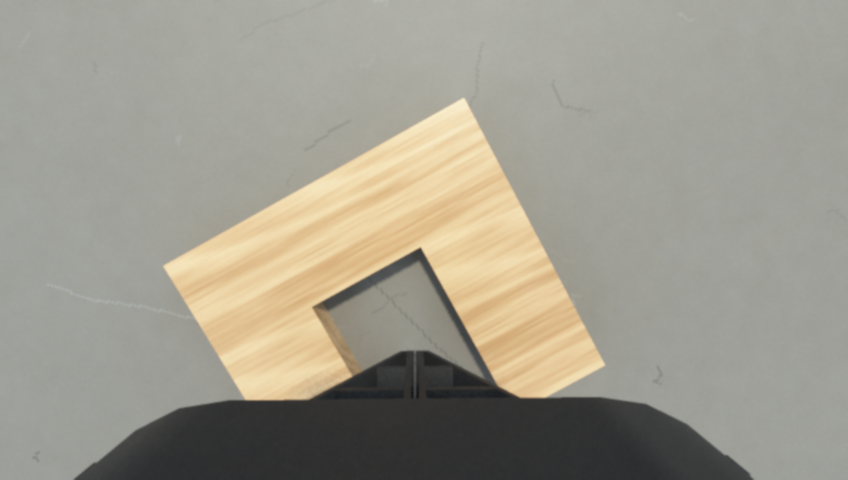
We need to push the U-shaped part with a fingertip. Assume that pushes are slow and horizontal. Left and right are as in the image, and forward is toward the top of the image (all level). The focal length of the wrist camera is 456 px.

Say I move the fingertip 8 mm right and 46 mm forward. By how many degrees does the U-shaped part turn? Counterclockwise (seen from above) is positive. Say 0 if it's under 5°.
21
